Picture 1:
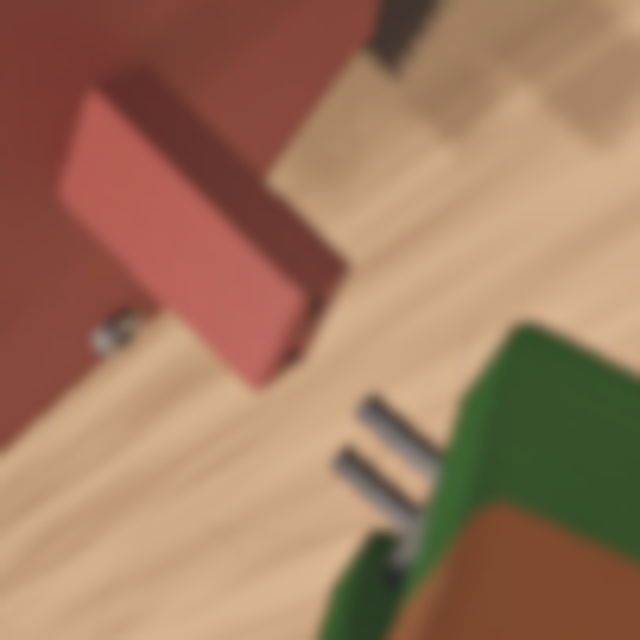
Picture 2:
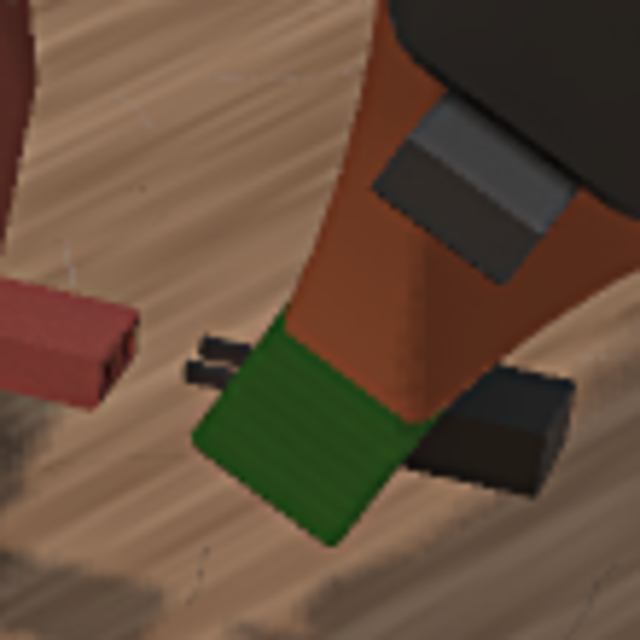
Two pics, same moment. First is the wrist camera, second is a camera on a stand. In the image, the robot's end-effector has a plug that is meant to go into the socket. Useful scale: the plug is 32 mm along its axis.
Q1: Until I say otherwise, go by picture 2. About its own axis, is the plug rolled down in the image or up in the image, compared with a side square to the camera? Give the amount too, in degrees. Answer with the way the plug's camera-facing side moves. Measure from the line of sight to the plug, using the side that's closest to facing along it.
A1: Can't tell exactly from this view: probably between 6° down and 42° down. A closer look or another angle would help.
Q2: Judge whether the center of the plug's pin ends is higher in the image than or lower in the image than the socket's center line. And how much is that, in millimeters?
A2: Higher, 2 mm
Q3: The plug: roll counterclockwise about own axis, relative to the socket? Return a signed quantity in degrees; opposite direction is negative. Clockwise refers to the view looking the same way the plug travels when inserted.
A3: -3
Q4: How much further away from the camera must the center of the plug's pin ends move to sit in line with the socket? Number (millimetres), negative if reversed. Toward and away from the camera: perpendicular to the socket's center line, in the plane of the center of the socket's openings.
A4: 2
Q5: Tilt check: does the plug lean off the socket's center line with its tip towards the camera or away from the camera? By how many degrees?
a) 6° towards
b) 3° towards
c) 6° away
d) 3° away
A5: b
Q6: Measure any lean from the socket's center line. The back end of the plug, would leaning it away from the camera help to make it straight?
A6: No
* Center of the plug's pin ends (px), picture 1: [350, 429]
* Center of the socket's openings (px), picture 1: [305, 332]
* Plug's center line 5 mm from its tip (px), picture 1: [409, 480]
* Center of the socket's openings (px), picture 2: [118, 360]
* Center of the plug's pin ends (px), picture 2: [193, 358]
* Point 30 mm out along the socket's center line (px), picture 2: [453, 441]
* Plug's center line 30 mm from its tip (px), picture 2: [536, 435]
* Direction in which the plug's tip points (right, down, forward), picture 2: [-0.93, -0.23, 0.29]
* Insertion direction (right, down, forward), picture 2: [-0.91, -0.24, 0.33]
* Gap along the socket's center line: 7 mm
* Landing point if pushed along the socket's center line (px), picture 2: [117, 340]
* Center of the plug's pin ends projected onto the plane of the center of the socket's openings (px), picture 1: [276, 357]
